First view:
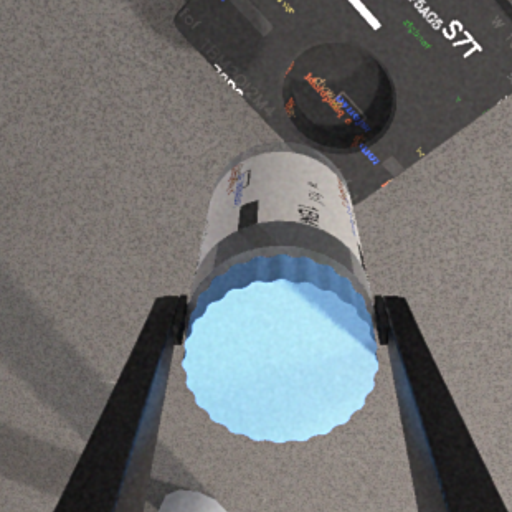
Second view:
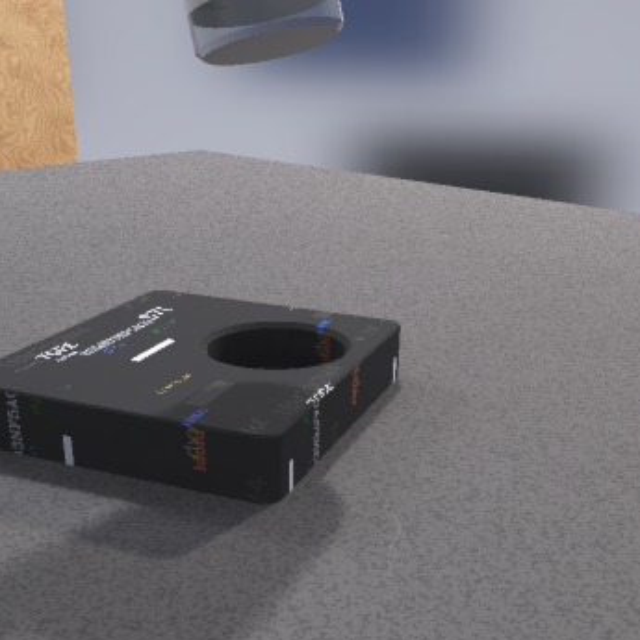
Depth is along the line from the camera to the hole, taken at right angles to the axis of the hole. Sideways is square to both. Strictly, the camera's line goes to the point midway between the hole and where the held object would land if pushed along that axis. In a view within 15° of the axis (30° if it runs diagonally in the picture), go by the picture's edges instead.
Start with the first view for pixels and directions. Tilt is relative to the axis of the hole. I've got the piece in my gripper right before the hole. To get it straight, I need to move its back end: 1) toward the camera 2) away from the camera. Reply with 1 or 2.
2
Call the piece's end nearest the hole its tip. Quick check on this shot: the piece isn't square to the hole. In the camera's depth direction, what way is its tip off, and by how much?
Away from the camera, 13.3°
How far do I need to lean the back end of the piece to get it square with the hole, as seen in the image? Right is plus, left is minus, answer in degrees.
-10.6°
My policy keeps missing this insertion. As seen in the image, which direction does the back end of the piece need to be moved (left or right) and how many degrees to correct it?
Left, 10.6 degrees
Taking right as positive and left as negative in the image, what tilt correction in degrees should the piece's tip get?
10.6°
